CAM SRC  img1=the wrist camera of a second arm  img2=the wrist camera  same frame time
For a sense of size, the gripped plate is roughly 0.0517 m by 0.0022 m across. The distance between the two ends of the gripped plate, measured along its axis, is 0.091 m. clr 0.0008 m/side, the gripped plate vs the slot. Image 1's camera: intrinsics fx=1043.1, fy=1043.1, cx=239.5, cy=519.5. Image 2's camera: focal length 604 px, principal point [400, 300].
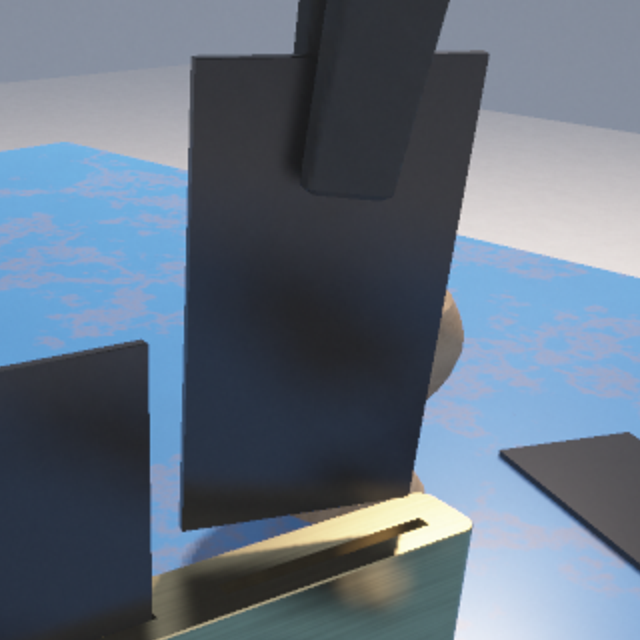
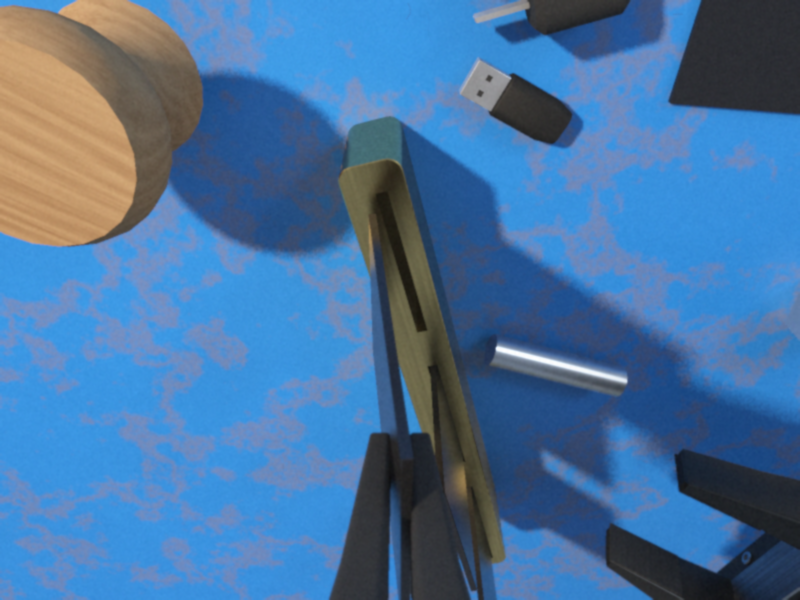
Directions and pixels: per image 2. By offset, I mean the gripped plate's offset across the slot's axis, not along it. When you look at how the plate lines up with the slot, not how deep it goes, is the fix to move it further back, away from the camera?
No

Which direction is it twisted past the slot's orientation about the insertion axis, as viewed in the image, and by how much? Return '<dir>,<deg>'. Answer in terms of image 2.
clockwise,14

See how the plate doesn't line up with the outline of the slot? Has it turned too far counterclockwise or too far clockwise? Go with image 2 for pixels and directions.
clockwise

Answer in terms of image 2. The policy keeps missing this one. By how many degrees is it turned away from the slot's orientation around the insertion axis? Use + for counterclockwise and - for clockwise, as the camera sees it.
-14°

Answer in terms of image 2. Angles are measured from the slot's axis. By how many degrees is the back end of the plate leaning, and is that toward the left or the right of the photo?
6°, toward the right.

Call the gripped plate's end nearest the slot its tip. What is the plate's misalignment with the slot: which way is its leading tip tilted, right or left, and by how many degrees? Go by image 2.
Left, 6 degrees

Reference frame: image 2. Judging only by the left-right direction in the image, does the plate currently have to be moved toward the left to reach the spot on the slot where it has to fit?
No
